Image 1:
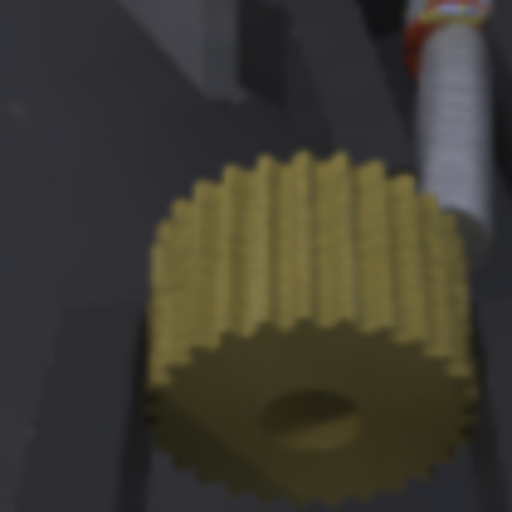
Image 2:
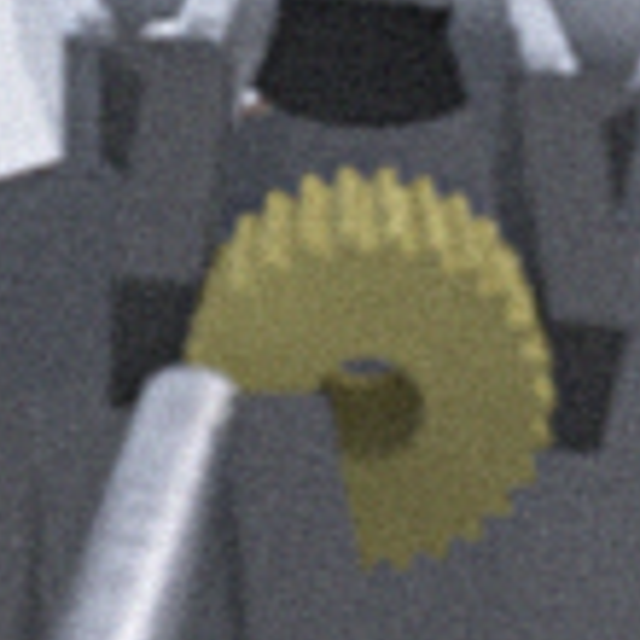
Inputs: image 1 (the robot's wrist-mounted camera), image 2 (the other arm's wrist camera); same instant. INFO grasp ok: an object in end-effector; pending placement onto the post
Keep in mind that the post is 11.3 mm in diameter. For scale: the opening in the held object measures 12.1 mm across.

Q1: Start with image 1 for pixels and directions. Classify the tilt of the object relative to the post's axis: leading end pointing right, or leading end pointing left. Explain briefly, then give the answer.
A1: Leading end at (309, 261)
20 mm back along its center line: (310, 393)
If it were straight, that would be at (288, 363)
The difference has a component of 24.4 px right
At about 8.72 px/mm, that's 24.4 / 8.72 = 2.8 mm
Its rear end leans asin(2.8 / 20) = 8° that way, so its leading end points left
So: left

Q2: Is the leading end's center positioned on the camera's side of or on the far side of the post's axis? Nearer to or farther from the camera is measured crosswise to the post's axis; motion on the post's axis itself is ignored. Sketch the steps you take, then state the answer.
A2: Image 1: leading end at (309, 261), post at (446, 243)
Image 2: leading end at (367, 411), post at (196, 413)
Let g be the gap along the axis, d the offset away from image 1's camera, and s the offset to the right in image 1
s ≈ -16.8 mm
In image 1 it looks 3.3 mm out along the axis: 0.57 g + 0.82 d + 0.07 s = 3.3
In image 2 it looks 6.1 mm out along the axis: 0.64 g - 0.73 d - 0.23 s = 6.1
Solving: g = 5.4 mm, d = 1.7 mm
So: far side

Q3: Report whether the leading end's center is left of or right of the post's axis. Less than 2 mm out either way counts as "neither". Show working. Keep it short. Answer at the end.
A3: Leading end at (309, 261), post at (446, 243)
Gap along the axis ≈ 5.4 mm
Pushed straight on, it lands at (313, 237)
Its miss has a component of 132.6 px left
Scale that way ≈ 7.88 px/mm
Offset = 132.6 / 7.88 = 16.8 mm
So: left

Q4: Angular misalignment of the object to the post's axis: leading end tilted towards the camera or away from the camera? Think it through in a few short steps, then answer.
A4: If it were straight, the object would be seen about 36° from end-on
It's seen about 49° from end-on
Its rear end leans 49 - 36 = 13° away from the camera, so its leading end points towards the camera
So: towards
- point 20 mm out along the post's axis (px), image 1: (440, 341)
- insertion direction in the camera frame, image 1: [0.11, -0.62, 0.78]
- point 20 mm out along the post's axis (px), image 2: (234, 304)
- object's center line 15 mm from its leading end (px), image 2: (365, 356)
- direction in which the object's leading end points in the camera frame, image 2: [-0.11, 0.45, -0.88]
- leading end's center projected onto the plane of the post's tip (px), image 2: (360, 443)
